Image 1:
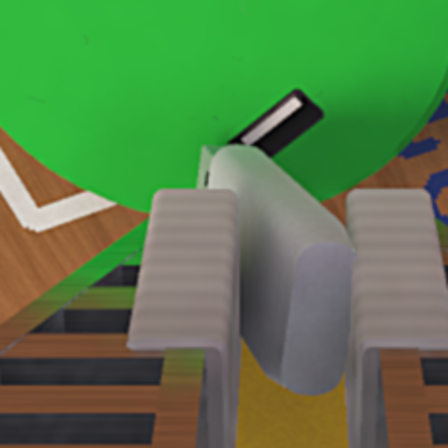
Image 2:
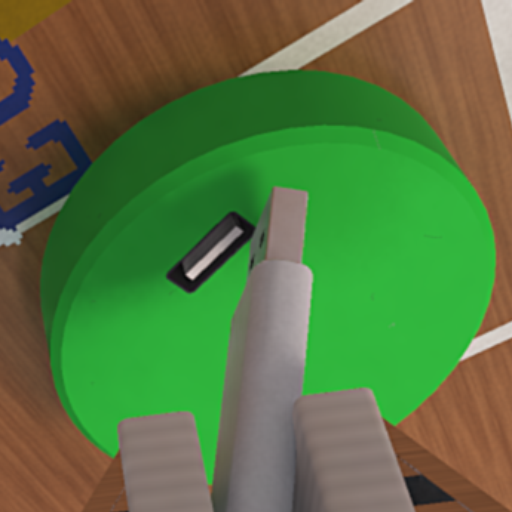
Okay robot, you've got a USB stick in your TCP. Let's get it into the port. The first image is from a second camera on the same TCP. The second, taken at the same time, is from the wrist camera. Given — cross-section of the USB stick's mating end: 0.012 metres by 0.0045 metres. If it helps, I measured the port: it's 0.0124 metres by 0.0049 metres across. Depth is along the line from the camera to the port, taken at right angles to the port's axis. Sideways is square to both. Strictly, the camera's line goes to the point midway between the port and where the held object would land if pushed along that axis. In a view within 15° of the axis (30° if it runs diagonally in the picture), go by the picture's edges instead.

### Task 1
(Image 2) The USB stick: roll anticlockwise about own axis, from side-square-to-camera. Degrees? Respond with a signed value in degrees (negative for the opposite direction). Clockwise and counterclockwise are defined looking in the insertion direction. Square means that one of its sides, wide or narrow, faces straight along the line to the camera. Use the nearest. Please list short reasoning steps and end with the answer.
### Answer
Across its tip, its midline runs from [261, 214] to [295, 219]
Square to the camera, that would run from [260, 216] to [296, 217]
So it's rolled about 11° clockwise
Answer: -11

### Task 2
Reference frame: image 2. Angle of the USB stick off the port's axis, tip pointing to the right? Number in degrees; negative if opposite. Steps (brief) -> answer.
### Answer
Tip at [278, 216]
30 mm back along its center line: [256, 424]
If it were straight, that would be at [346, 368]
The difference has a component of 104.2 px to the left
At about 9.02 px/mm, that's 104.2 / 9.02 = 11.6 mm
Its rear end leans asin(11.6 / 30) = 23° that way, so its tip points to the right
Answer: 23

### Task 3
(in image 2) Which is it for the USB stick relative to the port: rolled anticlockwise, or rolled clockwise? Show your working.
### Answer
Across its tip, its midline runs from [261, 214] to [295, 219]
Matched to the port, that would run from [267, 208] to [289, 225]
So it's rolled about 37° anticlockwise
Answer: Anticlockwise

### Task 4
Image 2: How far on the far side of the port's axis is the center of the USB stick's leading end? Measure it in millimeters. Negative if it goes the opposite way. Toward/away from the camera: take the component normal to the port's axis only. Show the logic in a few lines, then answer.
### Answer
Image 2: tip at [278, 216], port at [210, 253]
Image 1: tip at [213, 190], port at [275, 129]
Let g be the gap along the axis, d the offset away from image 2's camera, and s the offset to the right in image 2
s ≈ 9.8 mm
In image 2 it looks -1.1 mm out along the axis: 0.61 g + 0.79 d - 0.04 s = -1.1
In image 1 it looks 8.9 mm out along the axis: 0.51 g - 0.78 d + 0.37 s = 8.9
Solving: g = 4.1 mm, d = -4.1 mm
Answer: -4.1

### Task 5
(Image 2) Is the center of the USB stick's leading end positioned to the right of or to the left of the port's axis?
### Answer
Right

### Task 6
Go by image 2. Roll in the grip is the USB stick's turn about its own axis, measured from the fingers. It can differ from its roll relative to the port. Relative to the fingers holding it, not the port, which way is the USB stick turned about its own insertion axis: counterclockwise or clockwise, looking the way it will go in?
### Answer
Clockwise

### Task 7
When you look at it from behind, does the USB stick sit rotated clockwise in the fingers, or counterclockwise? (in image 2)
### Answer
clockwise

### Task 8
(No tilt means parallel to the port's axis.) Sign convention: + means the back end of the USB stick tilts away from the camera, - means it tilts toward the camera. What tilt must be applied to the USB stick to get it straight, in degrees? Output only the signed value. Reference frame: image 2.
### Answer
-13
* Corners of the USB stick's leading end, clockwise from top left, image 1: [202, 144], [236, 147], [223, 236], [190, 234]
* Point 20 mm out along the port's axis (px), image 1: [264, 216]
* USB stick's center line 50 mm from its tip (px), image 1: [315, 314]
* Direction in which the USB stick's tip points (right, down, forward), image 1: [-0.25, -0.16, 0.95]
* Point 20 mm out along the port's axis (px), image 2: [244, 346]
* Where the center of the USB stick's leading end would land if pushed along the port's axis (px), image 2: [270, 199]
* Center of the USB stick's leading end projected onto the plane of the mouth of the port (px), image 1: [216, 173]

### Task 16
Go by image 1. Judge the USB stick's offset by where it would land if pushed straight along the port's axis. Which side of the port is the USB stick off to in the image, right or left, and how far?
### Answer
Left, 6.8 mm

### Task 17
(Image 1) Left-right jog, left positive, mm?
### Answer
-6.8 mm
